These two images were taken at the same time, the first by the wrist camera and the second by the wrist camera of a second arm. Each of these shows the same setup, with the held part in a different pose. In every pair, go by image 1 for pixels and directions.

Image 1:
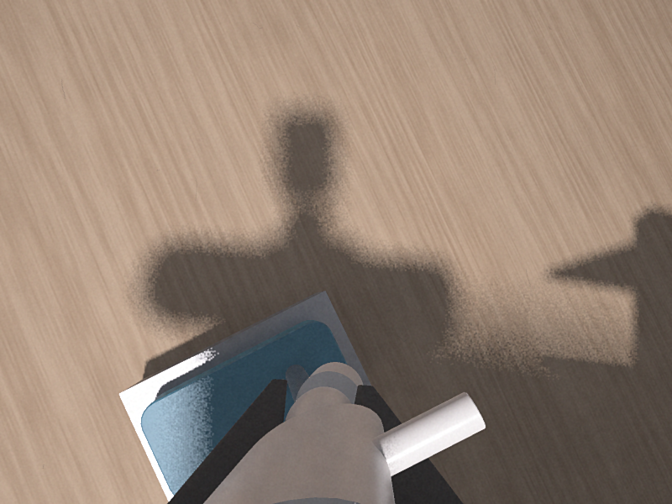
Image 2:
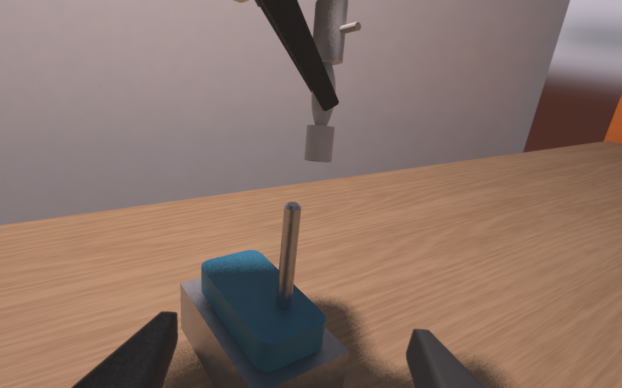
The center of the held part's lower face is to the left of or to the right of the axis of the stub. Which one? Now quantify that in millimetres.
2 mm right
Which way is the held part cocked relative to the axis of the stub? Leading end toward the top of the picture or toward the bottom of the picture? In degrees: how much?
1 degree down
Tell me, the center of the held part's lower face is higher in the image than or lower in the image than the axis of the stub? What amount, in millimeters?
9 mm higher
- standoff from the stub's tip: 23 mm

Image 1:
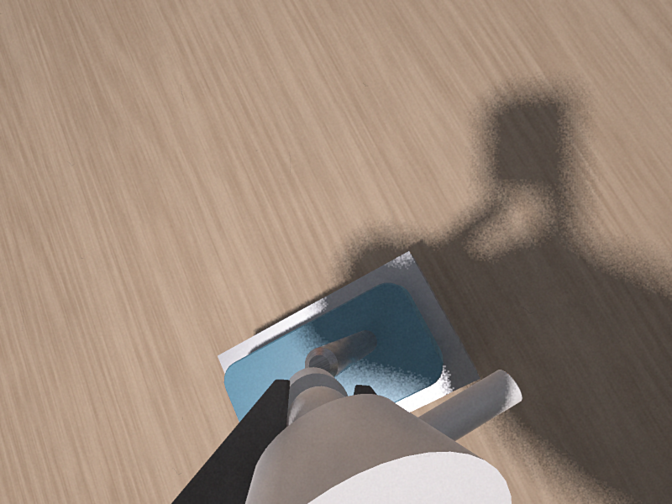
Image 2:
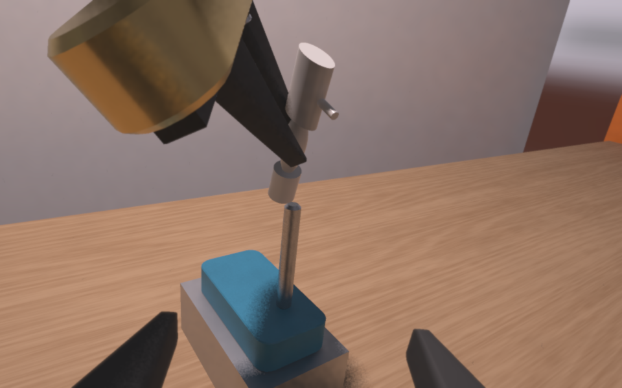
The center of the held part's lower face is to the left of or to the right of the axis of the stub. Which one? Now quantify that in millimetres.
0 mm
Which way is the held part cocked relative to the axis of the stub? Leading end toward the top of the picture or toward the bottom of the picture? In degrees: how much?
5 degrees down
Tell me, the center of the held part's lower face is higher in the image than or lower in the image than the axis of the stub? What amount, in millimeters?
6 mm lower
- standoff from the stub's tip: 5 mm

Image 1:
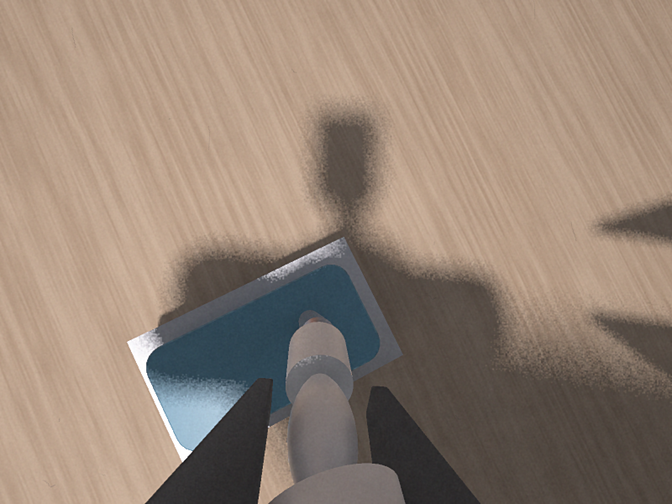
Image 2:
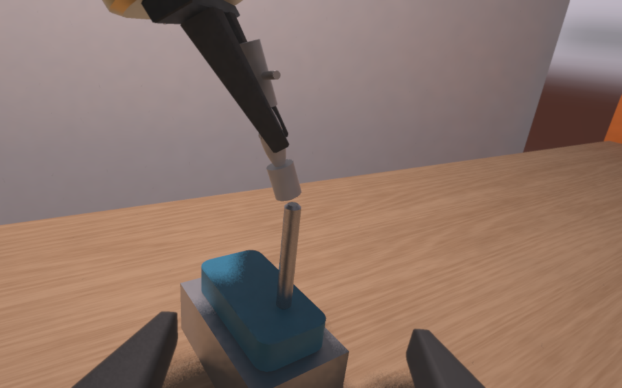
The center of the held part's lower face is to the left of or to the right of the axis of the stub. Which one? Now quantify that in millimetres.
0 mm
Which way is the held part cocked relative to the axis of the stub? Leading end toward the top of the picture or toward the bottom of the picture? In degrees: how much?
19 degrees up
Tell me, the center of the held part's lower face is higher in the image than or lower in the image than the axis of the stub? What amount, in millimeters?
3 mm lower
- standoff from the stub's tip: 4 mm

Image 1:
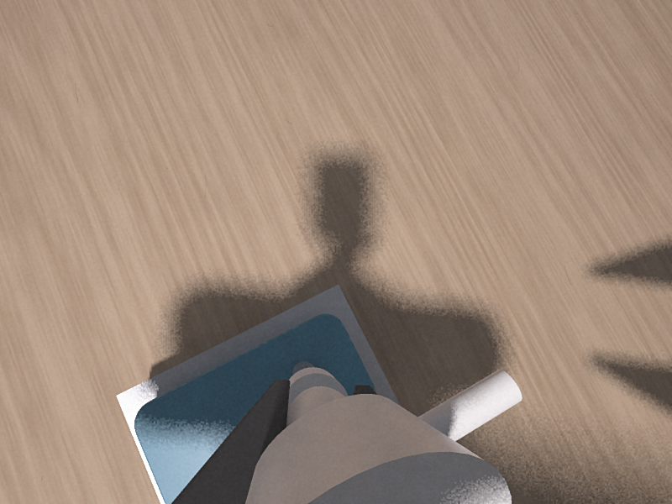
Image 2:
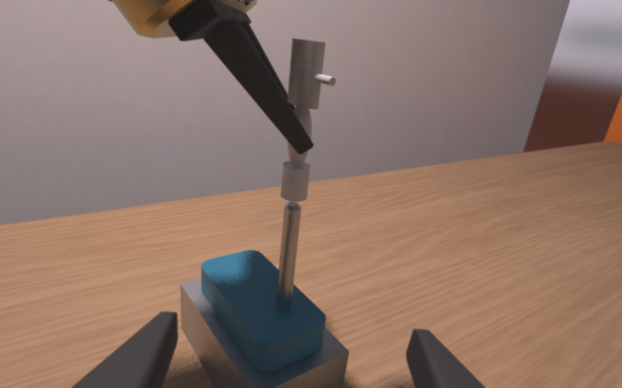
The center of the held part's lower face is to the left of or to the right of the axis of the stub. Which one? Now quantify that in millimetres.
0 mm
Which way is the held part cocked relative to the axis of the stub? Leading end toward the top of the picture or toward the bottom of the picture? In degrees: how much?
0 degrees
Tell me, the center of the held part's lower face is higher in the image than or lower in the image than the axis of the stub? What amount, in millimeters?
0 mm
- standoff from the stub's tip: 4 mm

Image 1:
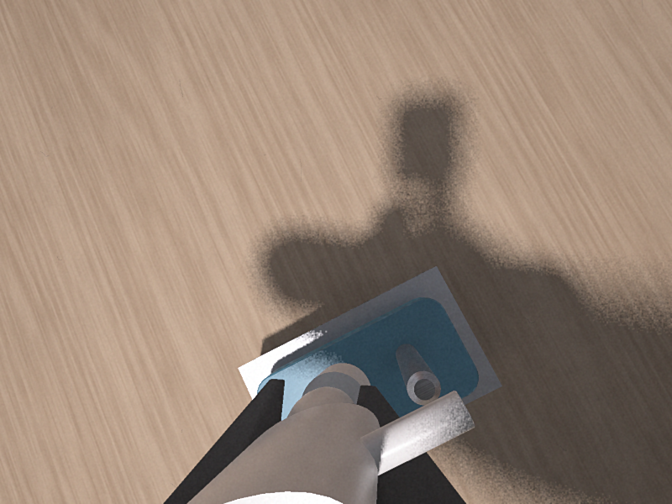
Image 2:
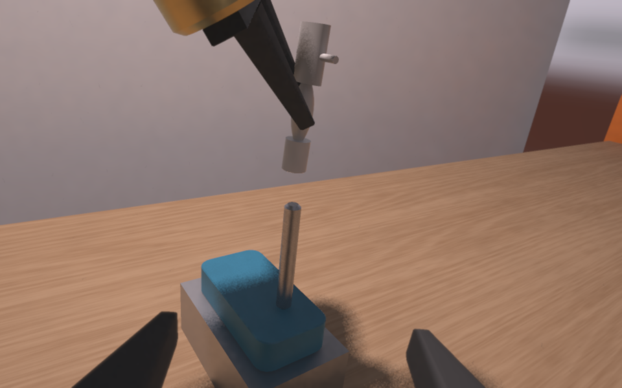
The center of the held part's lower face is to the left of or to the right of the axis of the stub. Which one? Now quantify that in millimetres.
20 mm left
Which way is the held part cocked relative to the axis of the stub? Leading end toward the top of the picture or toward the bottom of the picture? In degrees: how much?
3 degrees down
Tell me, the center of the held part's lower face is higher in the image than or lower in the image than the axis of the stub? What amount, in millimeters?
1 mm higher
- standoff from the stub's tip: 11 mm
